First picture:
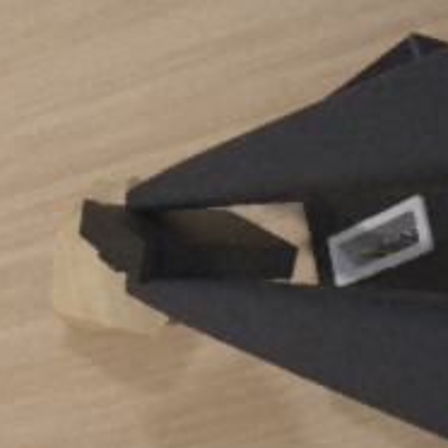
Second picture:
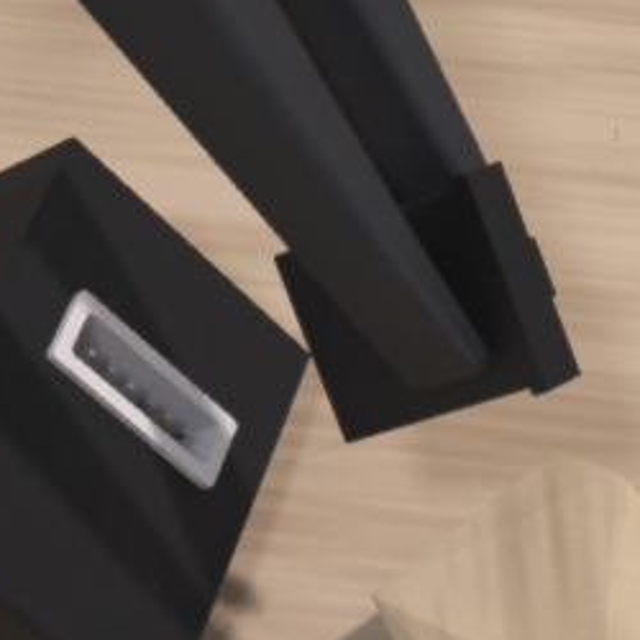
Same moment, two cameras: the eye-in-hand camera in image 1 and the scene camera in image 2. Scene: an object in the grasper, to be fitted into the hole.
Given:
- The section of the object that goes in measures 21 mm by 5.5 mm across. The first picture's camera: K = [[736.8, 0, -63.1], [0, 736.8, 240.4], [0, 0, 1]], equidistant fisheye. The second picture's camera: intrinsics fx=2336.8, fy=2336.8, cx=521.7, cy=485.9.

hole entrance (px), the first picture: [375, 243]
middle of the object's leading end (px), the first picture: [259, 243]
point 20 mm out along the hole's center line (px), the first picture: [295, 242]
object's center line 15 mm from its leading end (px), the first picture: [183, 240]
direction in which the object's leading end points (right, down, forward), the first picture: [0.98, 0.03, 0.21]
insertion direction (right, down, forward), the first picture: [0.98, 0.01, 0.21]
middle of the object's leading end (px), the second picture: [324, 344]
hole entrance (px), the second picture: [148, 390]
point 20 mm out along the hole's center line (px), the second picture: [271, 344]
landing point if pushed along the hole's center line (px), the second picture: [159, 404]
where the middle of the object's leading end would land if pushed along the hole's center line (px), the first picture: [368, 244]
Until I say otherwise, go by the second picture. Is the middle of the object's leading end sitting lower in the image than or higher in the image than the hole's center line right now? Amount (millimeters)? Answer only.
1.9 mm lower
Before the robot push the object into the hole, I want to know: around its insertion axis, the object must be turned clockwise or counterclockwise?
Counterclockwise
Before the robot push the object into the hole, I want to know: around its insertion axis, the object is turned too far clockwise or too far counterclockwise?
Too far clockwise
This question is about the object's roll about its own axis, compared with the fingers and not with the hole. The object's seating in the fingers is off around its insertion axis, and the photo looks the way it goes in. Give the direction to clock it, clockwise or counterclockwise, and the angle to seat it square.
counterclockwise, 18°
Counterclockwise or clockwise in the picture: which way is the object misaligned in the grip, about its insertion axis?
clockwise
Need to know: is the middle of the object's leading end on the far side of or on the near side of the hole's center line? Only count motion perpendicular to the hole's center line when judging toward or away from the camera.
far side
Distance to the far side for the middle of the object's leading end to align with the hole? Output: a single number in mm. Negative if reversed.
-0.8
